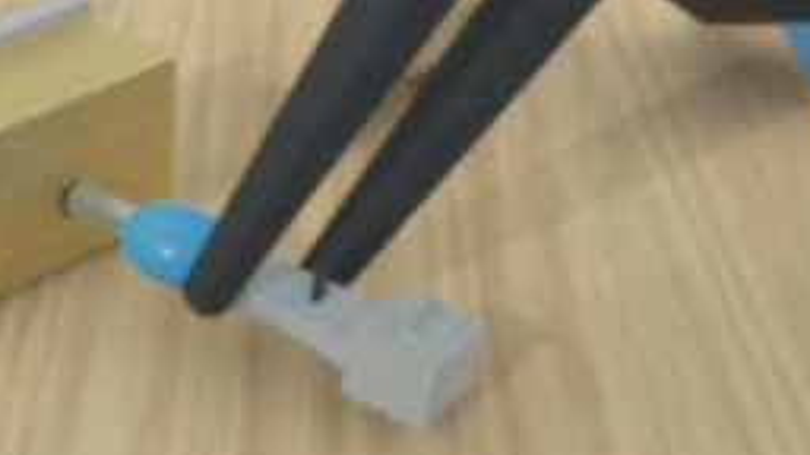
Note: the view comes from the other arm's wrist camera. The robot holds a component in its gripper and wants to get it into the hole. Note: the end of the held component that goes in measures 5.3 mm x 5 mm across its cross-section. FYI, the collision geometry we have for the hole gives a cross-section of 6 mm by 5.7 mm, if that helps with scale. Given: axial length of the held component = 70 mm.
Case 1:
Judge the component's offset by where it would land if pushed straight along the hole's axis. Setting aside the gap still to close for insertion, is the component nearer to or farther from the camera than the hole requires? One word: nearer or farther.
nearer
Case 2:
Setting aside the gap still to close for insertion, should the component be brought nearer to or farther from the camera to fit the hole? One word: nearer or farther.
farther
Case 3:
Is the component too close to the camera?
Yes.
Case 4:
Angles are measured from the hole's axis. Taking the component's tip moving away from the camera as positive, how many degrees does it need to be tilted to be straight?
9°
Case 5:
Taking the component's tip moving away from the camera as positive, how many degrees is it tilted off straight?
-9°
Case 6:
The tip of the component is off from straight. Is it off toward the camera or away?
toward
